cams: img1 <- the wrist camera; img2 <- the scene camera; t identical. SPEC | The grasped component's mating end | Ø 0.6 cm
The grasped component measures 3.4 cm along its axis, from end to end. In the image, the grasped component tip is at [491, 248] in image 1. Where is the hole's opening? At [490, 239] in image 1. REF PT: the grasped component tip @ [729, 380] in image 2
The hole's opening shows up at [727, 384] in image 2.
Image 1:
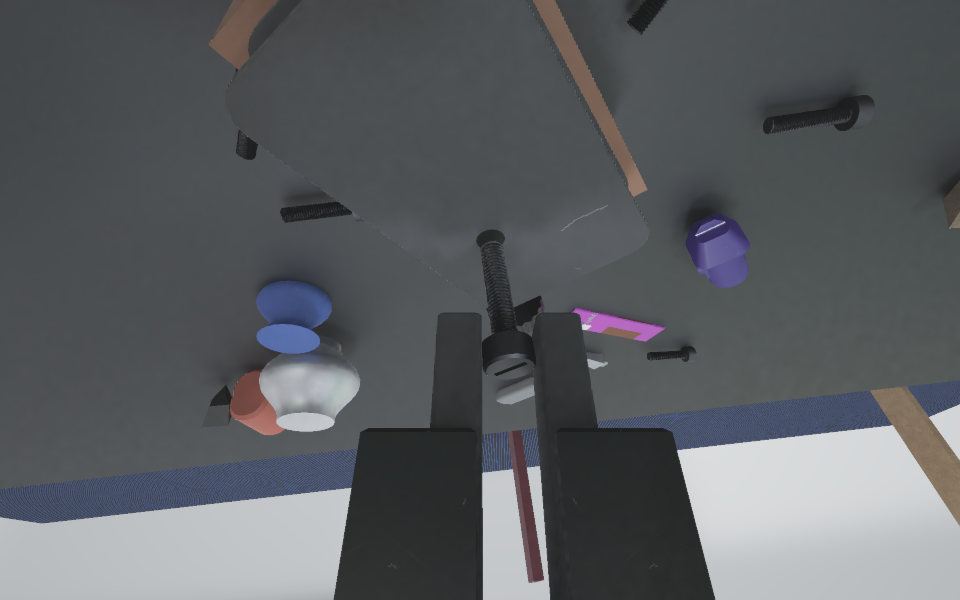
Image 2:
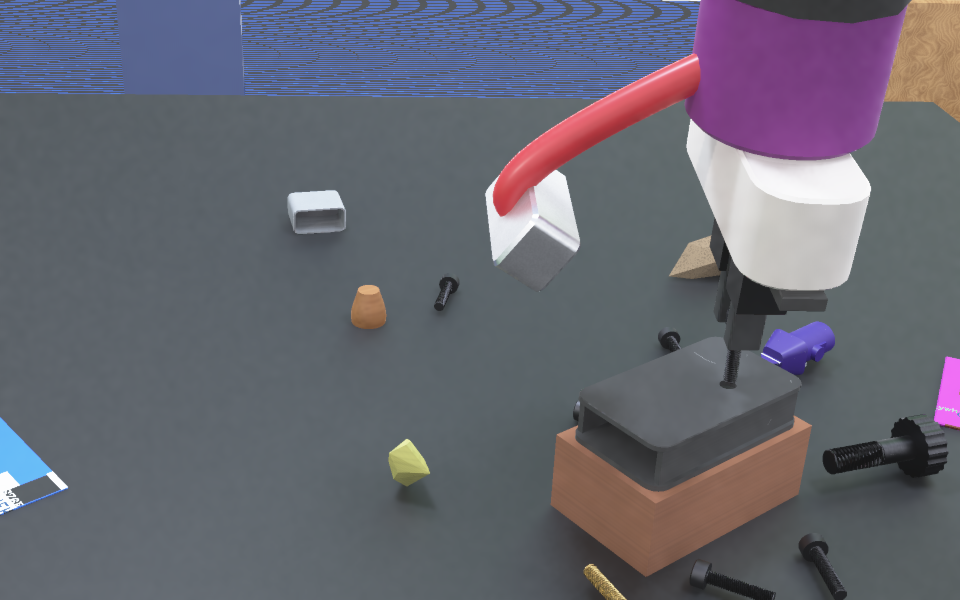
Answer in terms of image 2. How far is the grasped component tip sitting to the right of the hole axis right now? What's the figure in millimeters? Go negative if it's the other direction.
0.6
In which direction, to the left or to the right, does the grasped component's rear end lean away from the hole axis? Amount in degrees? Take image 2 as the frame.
0 degrees
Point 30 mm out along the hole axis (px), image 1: [506, 342]
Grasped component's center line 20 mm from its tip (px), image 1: [501, 313]
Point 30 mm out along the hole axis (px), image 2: [737, 324]
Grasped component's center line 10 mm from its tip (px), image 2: [733, 360]
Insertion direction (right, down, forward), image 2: [-0.04, 0.89, 0.46]
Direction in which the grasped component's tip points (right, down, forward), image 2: [-0.04, 0.89, 0.46]
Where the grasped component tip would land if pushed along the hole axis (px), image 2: [729, 384]
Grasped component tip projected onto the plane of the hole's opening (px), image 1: [490, 241]
